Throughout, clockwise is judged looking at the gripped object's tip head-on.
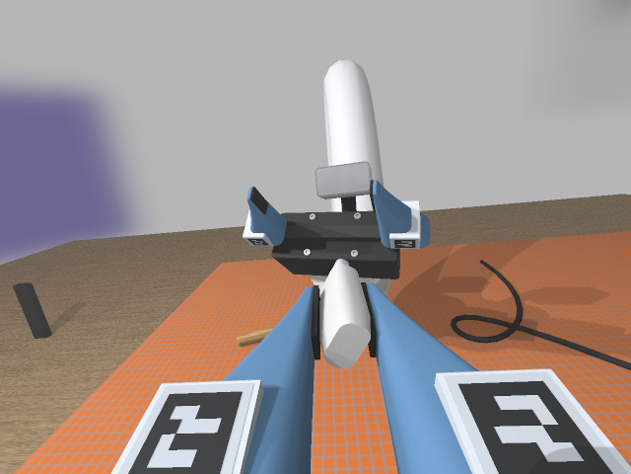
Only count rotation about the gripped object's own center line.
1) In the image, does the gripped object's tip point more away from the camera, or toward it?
away

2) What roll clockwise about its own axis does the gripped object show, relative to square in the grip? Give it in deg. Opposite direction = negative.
-30

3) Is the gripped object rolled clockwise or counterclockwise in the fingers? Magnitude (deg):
counterclockwise, 30°
